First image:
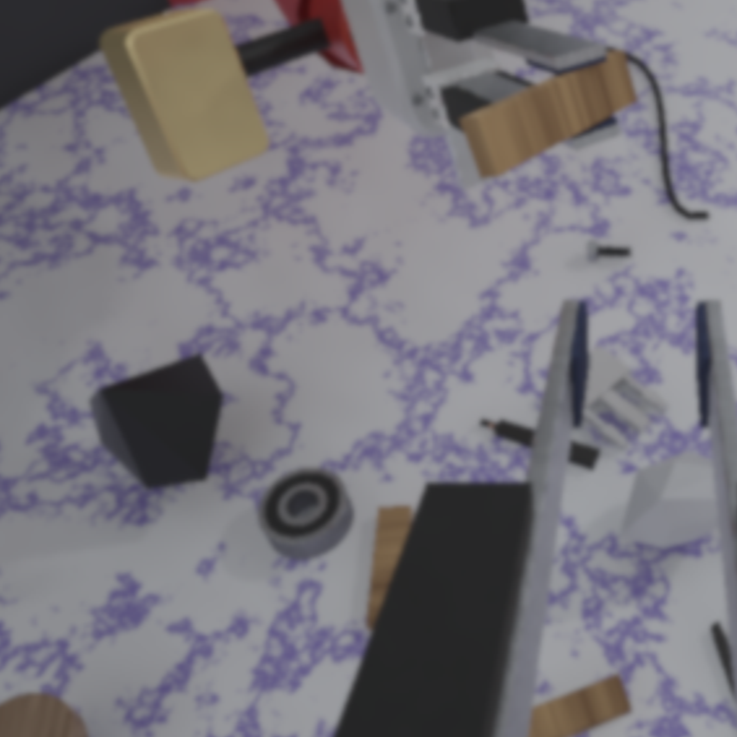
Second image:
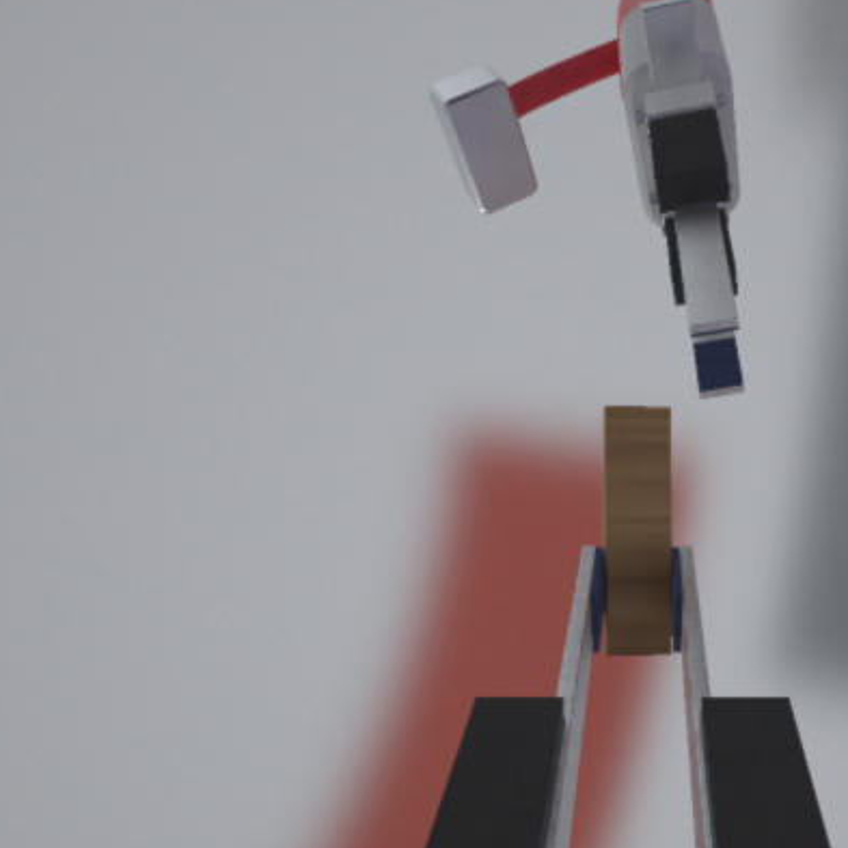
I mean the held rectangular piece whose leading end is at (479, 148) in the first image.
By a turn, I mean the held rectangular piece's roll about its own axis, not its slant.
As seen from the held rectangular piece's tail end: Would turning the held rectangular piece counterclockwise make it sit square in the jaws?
yes
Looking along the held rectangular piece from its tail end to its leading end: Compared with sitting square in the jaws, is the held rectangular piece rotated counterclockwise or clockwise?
clockwise
